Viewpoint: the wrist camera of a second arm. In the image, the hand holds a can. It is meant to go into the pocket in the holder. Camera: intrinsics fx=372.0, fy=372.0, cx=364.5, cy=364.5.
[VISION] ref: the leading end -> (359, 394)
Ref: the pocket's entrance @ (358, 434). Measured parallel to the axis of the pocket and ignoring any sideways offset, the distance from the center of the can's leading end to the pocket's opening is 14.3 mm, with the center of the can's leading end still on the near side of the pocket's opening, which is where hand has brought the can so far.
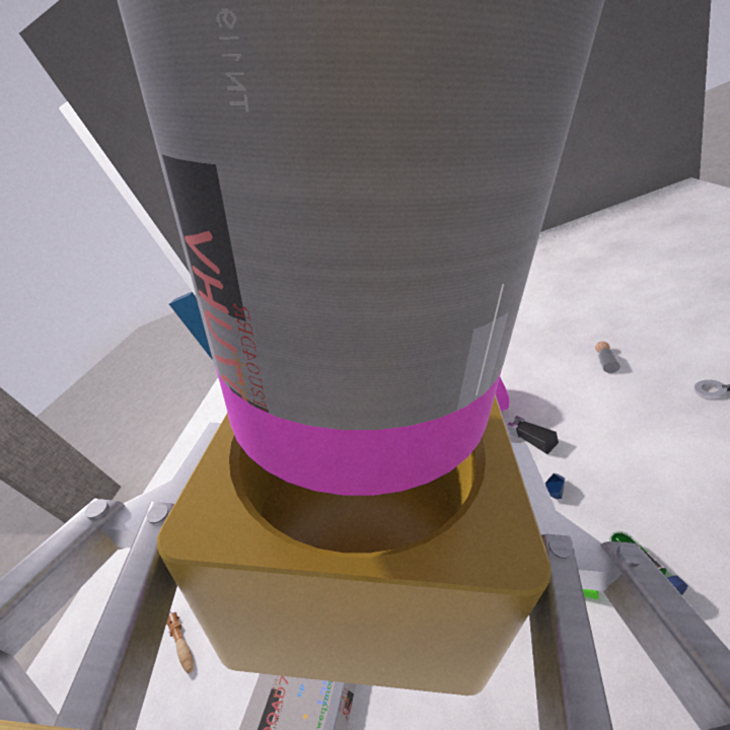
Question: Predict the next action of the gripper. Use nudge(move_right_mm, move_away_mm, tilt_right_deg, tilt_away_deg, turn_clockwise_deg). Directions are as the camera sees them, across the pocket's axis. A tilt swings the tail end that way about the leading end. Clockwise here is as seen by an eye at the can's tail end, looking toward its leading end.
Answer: nudge(-0.2, -0.1, 0, 0, 0)
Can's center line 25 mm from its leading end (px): (359, 304)
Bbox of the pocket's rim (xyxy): [237, 367, 477, 547]
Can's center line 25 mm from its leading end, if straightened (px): (360, 304)
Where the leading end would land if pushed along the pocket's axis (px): (359, 434)
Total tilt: 0 degrees
